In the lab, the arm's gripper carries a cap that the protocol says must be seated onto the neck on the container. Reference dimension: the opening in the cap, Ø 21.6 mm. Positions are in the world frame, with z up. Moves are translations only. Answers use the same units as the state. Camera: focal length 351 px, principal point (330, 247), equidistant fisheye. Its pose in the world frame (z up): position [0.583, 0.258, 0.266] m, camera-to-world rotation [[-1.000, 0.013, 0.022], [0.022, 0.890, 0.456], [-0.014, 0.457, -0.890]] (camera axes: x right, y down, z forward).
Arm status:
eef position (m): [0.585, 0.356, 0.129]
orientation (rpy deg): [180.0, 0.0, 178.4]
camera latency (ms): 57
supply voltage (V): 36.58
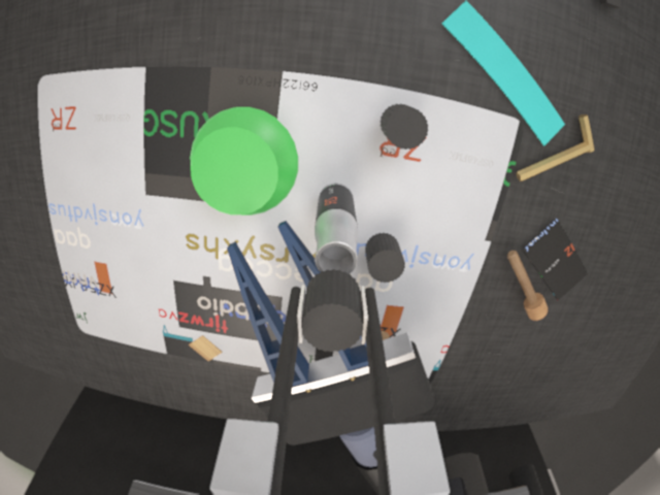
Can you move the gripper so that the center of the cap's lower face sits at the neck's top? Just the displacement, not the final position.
[-0.002, -0.015, -0.005]
